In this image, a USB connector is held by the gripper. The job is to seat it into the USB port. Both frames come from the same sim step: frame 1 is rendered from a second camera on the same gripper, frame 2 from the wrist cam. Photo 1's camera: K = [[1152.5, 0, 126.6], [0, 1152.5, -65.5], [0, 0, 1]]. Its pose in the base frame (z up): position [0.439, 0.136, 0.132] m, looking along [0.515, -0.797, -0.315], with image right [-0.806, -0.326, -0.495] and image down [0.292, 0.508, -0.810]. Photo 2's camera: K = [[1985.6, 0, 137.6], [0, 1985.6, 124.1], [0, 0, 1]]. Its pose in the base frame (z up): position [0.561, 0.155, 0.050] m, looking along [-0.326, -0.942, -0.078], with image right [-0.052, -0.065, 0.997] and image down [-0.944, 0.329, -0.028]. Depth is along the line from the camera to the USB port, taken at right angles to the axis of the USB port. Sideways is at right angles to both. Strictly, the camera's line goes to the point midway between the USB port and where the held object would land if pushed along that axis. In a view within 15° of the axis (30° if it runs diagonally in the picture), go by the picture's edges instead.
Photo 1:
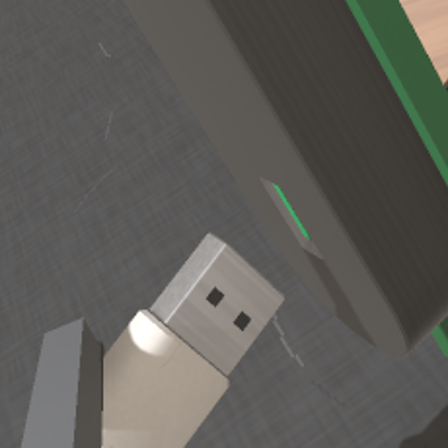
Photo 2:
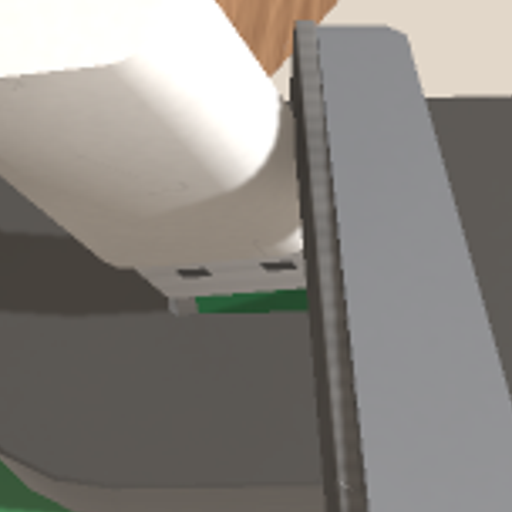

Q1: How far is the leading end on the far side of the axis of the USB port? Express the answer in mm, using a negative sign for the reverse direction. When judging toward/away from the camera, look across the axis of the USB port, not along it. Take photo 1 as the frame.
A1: -0.9
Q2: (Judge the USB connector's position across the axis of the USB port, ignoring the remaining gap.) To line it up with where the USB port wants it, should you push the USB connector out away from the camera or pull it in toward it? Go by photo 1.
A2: Push out
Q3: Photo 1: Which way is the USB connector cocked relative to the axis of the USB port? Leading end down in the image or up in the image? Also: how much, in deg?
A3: 10 degrees up
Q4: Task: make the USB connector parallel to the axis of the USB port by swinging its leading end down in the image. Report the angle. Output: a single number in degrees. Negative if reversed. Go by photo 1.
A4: 10
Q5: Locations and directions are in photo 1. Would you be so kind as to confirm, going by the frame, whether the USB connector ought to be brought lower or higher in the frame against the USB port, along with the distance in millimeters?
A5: Higher, 0.6 mm
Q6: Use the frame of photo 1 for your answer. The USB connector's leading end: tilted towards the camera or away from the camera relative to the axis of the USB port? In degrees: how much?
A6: 7 degrees towards
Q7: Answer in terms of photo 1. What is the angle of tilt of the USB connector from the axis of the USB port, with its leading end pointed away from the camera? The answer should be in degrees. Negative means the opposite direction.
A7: -7
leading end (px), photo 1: (248, 264)
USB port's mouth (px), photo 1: (291, 218)
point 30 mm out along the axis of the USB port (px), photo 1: (108, 383)
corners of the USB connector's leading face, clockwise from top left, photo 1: (208, 230), (227, 242), (287, 297), (267, 284)
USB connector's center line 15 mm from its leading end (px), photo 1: (171, 365)
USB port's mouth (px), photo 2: (261, 275)
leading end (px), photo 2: (258, 258)
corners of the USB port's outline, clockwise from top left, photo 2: (167, 241), (354, 237), (356, 310), (167, 314)
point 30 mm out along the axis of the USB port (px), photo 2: (247, 125)
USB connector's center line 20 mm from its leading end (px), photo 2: (168, 161)
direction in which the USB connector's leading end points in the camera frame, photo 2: [0.30, 0.32, 0.90]
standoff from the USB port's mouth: 8.2 mm
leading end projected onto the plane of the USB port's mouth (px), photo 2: (261, 291)
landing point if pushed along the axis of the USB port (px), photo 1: (295, 220)
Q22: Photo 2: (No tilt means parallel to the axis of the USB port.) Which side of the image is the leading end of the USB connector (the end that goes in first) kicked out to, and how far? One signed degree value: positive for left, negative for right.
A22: -13°
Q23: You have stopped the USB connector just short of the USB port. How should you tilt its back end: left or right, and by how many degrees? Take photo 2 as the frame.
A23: Right, 13°
